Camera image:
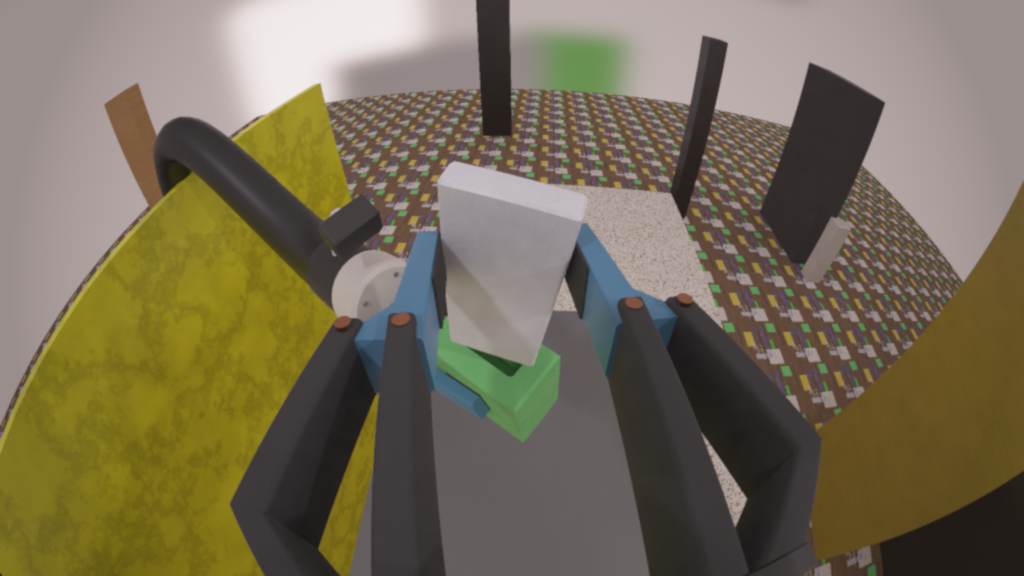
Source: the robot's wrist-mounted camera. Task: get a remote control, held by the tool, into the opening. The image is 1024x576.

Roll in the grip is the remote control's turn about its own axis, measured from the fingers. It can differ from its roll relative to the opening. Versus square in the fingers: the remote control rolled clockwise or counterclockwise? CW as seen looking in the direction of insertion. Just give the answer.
Clockwise

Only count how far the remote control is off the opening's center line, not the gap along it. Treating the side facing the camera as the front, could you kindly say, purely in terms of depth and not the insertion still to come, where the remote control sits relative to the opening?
In front of it

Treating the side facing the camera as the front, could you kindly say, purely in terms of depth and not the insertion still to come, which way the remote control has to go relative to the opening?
Toward the back

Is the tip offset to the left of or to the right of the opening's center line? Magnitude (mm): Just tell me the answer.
4.3 mm right

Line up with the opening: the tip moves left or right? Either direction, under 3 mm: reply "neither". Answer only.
Left

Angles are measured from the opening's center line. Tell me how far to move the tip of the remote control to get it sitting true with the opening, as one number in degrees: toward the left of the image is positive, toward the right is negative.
-10°

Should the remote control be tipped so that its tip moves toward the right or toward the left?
Its tip should move toward the right.

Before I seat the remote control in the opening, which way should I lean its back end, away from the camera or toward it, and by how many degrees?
Away from the camera, by 3 degrees.

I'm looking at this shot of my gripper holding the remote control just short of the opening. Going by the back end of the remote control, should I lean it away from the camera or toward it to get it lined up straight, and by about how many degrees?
Away from the camera, 3°

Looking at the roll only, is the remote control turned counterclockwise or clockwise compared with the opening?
Counterclockwise
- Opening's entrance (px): [486, 346]
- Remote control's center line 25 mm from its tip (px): [497, 320]
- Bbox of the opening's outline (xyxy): [448, 316, 527, 378]
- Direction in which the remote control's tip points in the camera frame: [-0.09, 0.60, 0.79]
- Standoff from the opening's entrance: 12.0 mm
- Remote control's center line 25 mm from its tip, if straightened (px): [487, 320]
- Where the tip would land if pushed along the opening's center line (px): [497, 354]
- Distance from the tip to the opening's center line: 8.1 mm
